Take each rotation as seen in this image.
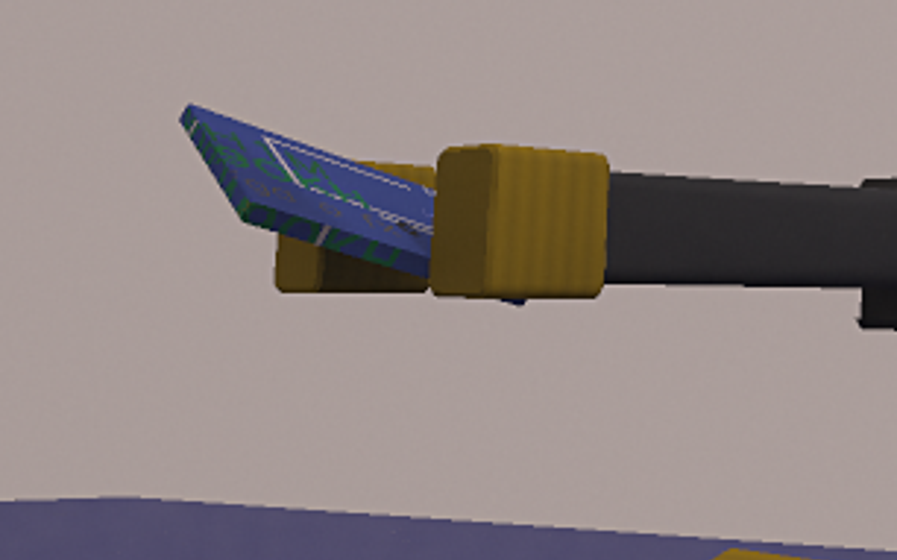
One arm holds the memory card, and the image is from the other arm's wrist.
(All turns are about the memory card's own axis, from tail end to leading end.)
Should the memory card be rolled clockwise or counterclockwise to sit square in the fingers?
Counterclockwise
